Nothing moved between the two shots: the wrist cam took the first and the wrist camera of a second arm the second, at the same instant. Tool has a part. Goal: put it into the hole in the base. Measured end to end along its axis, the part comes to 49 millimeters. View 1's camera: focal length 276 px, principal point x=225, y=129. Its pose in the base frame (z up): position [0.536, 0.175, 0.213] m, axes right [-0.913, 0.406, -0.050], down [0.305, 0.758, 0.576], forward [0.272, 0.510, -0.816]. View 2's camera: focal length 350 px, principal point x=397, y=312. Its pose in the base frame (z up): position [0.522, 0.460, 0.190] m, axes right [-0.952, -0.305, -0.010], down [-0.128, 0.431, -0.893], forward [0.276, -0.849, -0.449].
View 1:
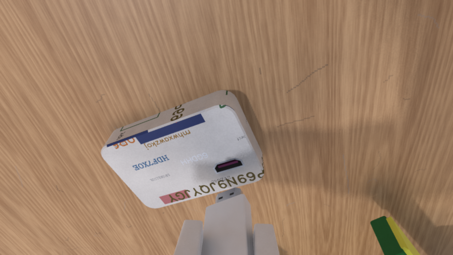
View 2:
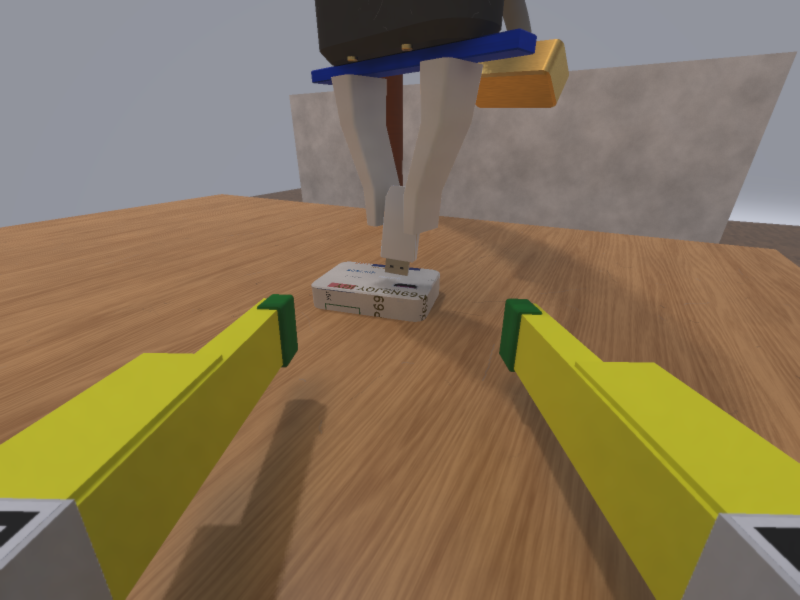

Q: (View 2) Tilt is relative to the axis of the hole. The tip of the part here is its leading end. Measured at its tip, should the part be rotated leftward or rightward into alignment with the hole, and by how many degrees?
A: Rightward, 6°
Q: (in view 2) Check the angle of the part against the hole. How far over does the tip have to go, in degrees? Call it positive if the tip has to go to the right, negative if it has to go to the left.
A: +6°
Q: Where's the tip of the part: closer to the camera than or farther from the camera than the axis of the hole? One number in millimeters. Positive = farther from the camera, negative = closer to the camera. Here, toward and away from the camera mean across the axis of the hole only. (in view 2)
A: -7.3
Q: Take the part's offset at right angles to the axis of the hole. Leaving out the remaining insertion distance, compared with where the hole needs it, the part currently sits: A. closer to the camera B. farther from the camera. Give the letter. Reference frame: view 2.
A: A
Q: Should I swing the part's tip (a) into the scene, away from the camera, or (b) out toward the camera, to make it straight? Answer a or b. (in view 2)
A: a
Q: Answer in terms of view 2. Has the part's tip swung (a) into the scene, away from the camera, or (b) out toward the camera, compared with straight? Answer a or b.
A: b
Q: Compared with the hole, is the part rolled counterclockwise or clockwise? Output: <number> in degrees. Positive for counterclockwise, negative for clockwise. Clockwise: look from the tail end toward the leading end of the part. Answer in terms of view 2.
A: 3
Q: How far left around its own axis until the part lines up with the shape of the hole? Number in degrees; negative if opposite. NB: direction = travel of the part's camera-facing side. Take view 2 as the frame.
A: 3
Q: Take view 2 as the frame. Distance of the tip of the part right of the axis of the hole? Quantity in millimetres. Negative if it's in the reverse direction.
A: -5.4
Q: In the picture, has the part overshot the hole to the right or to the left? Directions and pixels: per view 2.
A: It has overshot to the left.
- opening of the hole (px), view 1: x=227, y=165
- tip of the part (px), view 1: x=228, y=193
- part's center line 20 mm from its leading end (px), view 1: x=227, y=223
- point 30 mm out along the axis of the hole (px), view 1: x=224, y=212
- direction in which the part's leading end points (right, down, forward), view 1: [0.02, -0.46, 0.89]
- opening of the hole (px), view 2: x=405, y=285
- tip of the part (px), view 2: x=396, y=273
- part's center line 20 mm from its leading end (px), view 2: x=400, y=239
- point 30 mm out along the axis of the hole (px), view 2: x=405, y=238
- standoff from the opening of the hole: 11.0 mm
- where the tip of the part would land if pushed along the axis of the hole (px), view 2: x=397, y=290
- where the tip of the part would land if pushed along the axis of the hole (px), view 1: x=229, y=177
